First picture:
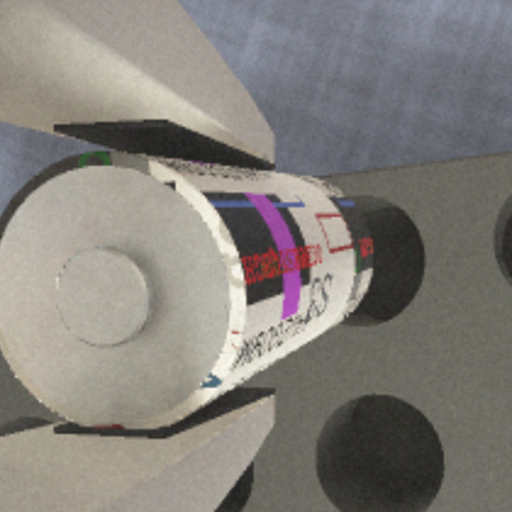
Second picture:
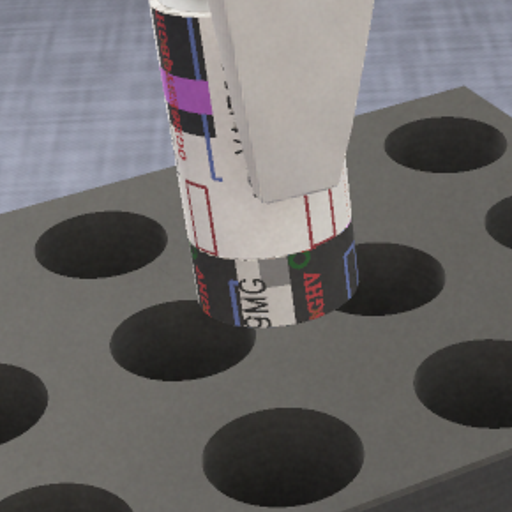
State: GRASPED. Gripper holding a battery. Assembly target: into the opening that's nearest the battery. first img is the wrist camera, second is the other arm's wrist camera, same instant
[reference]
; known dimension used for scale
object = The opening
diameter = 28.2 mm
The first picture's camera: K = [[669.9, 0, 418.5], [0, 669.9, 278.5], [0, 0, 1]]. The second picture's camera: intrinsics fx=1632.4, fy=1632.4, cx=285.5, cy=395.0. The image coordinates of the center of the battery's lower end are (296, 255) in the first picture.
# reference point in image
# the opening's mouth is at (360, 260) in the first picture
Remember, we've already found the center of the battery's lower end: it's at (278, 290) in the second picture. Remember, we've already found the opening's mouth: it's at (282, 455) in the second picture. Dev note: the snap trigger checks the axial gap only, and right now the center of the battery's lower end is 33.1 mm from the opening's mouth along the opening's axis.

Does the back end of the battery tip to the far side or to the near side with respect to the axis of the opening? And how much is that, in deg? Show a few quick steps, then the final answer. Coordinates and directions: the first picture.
Tip at (296, 255)
50 mm back along its center line: (108, 296)
If it were straight, that would be at (90, 236)
The difference has a component of 20.9 px to the near side
At about 9.82 px/mm, that's 20.9 / 9.82 = 2.1 mm
Its back end leans asin(2.1 / 50) = 2° that way, so its tip points to the far side
=> 2° to the near side
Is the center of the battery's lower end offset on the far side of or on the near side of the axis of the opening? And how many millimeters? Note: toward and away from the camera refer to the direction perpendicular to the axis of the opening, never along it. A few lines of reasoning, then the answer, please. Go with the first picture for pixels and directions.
The first picture: tip at (296, 255), opening at (360, 260)
The second picture: tip at (278, 290), opening at (282, 455)
Let g be the gap along the axis, d the offset away from the first picture's camera, and s the offset downward in the first picture
s ≈ 0.1 mm
In the first picture it looks 10.4 mm out along the axis: 0.28 g + 0.96 d = 10.4
In the second picture it looks 26.5 mm out along the axis: 0.79 g + 0.15 d + 0.59 s = 26.5
Solving: g = 33.3 mm, d = 1.1 mm
=> 1.1 mm to the far side
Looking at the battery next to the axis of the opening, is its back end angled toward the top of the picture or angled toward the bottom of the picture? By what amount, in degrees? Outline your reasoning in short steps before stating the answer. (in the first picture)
Tip at (296, 255)
50 mm back along its center line: (108, 296)
If it were straight, that would be at (90, 236)
The difference has a component of 57.5 px toward the bottom of the picture
At about 11.04 px/mm, that's 57.5 / 11.04 = 5.2 mm
Its back end leans asin(5.2 / 50) = 6° that way, so its tip points toward the top of the picture
=> 6° down
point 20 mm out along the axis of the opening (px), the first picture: (329, 257)
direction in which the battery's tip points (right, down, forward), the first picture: [0.16, -0.11, 0.98]
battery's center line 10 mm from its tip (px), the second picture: (270, 234)
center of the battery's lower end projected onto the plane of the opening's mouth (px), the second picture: (288, 453)
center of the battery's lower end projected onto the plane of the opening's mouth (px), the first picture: (355, 261)
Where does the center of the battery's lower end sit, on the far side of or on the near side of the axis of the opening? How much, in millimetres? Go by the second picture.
0.4 mm to the far side
